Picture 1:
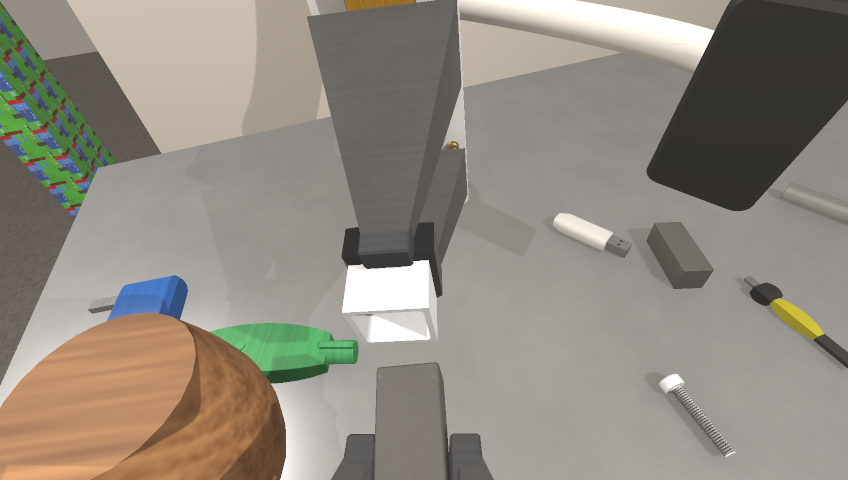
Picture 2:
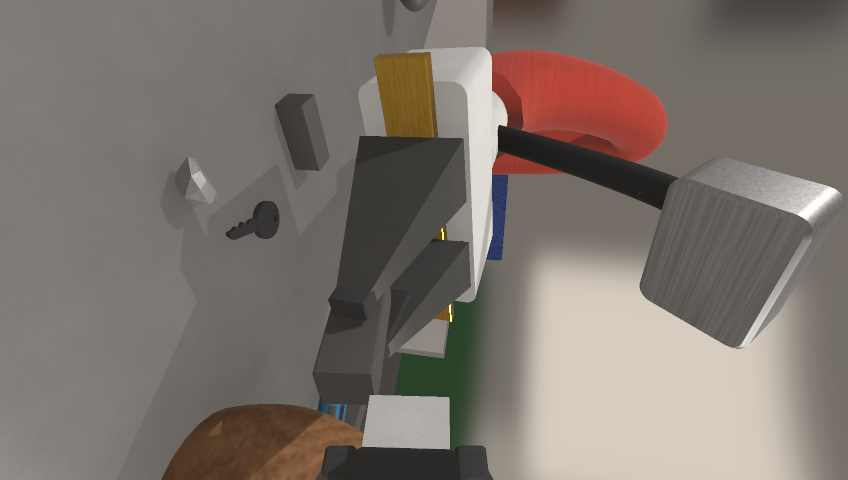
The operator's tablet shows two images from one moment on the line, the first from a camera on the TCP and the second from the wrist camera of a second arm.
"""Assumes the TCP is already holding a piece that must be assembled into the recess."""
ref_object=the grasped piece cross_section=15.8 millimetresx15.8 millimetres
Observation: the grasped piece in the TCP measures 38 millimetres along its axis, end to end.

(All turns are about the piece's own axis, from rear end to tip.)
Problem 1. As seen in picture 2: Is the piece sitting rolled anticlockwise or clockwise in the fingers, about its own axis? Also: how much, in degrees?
Clockwise, 6 deg

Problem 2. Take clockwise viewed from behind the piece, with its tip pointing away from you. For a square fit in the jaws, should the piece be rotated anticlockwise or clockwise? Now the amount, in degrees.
Clockwise, 6 deg

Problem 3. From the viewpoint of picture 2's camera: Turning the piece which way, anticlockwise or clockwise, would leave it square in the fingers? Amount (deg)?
Anticlockwise, 6 deg

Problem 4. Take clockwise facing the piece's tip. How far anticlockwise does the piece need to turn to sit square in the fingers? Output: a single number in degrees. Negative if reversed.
6
